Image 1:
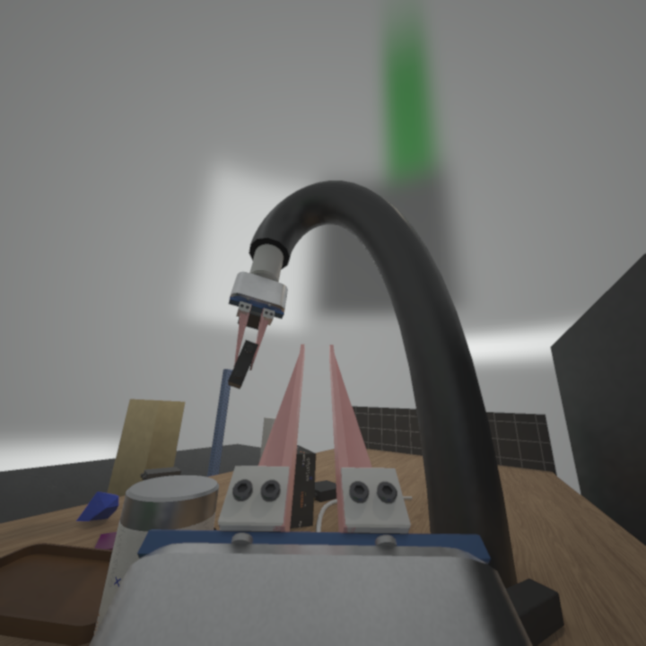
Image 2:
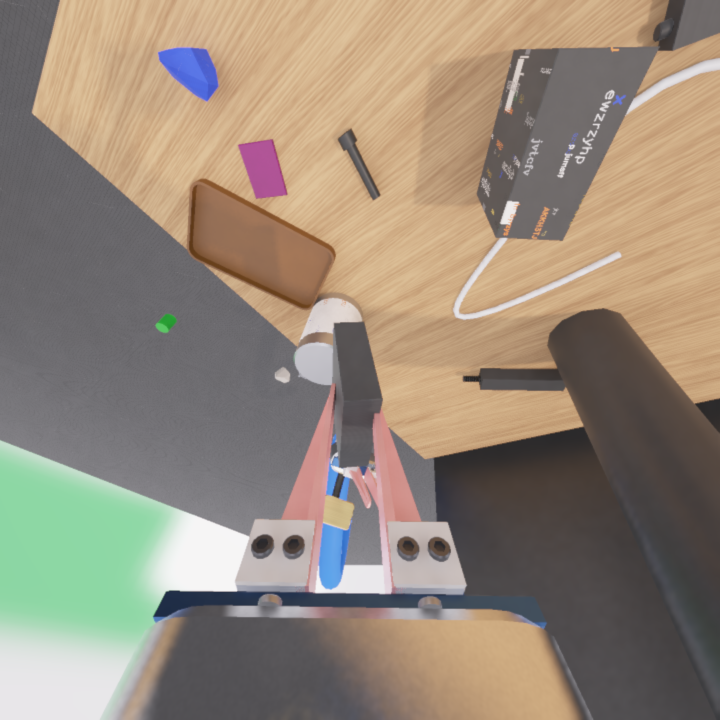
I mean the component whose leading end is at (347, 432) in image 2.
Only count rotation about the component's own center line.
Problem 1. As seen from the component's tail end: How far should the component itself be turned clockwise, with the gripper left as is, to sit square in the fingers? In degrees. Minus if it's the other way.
8
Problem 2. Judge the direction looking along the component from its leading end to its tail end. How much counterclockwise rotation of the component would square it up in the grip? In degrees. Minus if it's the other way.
8
